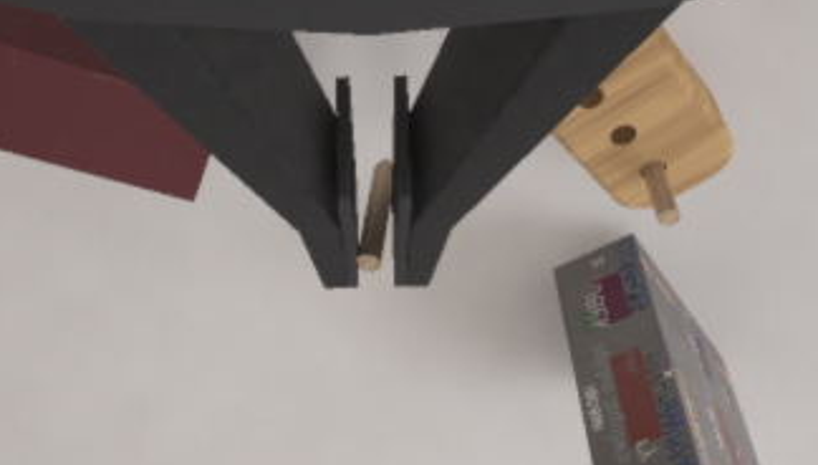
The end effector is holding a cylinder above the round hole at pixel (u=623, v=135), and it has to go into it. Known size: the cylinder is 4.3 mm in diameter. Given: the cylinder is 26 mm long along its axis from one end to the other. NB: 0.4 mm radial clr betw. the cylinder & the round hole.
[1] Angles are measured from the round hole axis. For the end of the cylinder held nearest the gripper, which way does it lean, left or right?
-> left

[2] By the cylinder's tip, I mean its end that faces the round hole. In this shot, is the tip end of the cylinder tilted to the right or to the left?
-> It's tilted to the right.

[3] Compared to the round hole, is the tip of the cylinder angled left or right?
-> Right.

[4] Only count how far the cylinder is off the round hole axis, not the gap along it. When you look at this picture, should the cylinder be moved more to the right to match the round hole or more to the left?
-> right

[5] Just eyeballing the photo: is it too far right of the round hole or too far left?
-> It's too far left.

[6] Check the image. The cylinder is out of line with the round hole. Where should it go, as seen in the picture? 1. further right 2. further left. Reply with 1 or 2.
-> 1

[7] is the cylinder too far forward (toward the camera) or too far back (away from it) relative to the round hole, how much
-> too far forward, 11.7 mm
